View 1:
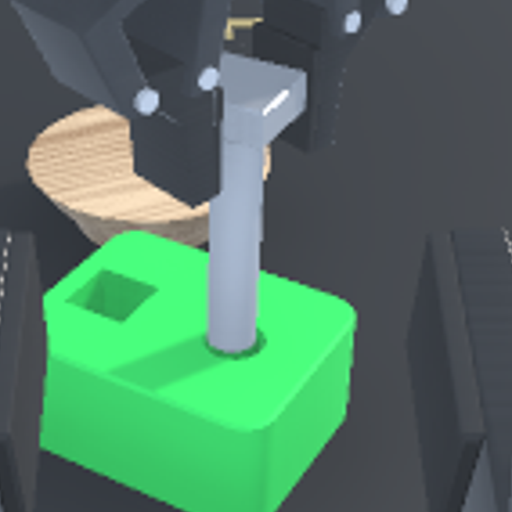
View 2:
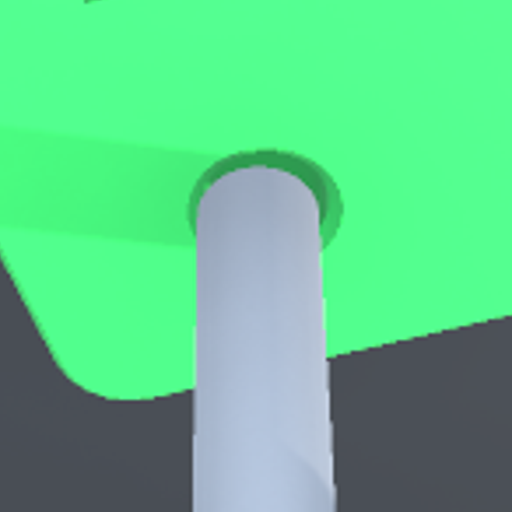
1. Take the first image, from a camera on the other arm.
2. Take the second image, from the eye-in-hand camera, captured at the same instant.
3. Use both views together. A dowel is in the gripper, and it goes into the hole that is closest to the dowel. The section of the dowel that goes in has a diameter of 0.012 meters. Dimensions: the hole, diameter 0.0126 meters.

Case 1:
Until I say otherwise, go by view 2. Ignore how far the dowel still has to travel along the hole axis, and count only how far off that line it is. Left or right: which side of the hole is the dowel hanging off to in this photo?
left
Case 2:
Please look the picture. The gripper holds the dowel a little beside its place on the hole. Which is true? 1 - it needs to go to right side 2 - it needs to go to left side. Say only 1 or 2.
1
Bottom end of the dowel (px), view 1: (231, 339)
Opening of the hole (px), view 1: (234, 339)
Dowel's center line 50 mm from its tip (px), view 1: (237, 161)
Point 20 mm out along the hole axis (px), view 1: (236, 272)
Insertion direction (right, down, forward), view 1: [-0.01, 0.83, 0.56]
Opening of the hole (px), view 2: (265, 212)
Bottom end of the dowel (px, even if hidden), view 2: (257, 210)
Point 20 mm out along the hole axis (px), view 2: (268, 348)
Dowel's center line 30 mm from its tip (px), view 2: (262, 424)
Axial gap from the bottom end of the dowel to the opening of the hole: 0.1 mm
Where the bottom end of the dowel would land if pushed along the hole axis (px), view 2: (257, 209)
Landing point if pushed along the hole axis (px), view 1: (231, 340)
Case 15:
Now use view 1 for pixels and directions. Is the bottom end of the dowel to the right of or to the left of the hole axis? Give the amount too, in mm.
Left, 0.8 mm
